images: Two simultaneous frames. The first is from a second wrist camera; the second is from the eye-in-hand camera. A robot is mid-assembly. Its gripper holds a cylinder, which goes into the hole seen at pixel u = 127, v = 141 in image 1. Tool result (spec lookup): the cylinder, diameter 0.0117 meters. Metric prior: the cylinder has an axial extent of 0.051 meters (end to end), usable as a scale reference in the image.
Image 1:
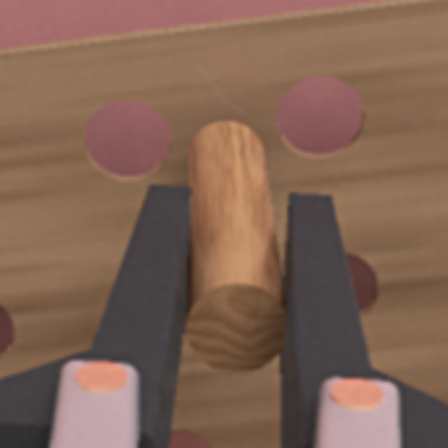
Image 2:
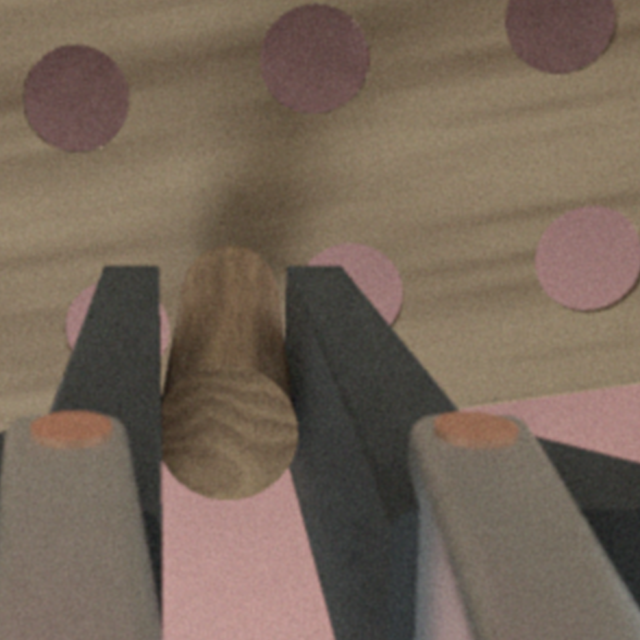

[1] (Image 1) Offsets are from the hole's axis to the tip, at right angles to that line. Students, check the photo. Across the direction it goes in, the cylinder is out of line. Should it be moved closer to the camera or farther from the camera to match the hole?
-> Closer
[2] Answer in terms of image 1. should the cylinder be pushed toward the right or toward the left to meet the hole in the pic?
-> toward the left
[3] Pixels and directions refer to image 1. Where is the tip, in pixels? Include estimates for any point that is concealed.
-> [225, 157]
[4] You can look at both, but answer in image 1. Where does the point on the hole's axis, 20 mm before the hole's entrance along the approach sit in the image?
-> [121, 194]
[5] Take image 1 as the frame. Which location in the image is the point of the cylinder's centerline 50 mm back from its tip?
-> [237, 323]
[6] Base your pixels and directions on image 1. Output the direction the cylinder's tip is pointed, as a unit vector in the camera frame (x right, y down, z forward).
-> [0.00, -0.38, 0.93]
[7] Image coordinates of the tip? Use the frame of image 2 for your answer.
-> [229, 292]
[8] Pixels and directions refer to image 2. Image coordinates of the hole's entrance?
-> [349, 296]
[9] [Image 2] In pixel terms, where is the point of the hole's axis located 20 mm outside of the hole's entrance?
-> [366, 338]
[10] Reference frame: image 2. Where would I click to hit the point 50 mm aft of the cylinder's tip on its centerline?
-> [226, 427]
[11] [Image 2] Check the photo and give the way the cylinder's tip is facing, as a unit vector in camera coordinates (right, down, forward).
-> [0.06, -0.16, 0.99]
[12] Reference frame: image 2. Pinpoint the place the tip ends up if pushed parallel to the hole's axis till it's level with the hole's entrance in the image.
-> [229, 287]
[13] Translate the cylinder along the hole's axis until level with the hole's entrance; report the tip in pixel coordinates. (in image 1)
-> [224, 150]
